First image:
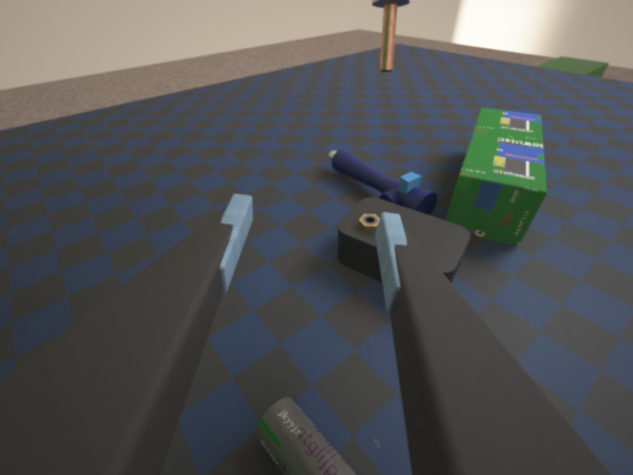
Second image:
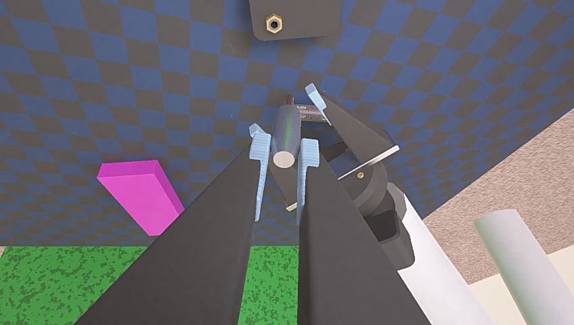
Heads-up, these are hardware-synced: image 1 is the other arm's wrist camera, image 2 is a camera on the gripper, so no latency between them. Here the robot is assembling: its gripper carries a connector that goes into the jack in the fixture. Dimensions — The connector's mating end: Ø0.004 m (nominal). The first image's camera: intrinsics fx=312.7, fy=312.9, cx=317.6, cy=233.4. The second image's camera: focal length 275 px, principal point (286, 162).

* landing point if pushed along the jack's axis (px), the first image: (369, 226)
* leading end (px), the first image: (385, 72)
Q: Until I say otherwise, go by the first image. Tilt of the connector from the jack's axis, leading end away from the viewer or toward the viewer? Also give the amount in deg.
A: toward, 15.9°
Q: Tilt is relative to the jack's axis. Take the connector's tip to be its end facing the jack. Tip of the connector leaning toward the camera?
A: Yes
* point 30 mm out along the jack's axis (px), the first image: (376, 160)
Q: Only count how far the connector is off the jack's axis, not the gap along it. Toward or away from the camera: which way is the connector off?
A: Toward the camera
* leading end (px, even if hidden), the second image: (289, 97)
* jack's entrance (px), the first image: (370, 219)
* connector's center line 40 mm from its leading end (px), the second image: (285, 146)
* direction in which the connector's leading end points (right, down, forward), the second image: [0.05, -0.62, 0.78]
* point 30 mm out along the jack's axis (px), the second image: (278, 51)
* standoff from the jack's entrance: 63.6 mm
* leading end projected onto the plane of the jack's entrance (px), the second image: (277, 31)
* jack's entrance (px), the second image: (274, 24)
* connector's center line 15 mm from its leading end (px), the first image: (389, 15)
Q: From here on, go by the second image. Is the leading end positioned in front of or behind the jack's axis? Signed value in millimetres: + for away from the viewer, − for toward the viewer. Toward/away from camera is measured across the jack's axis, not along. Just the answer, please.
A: 4.5
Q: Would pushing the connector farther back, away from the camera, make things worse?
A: Yes
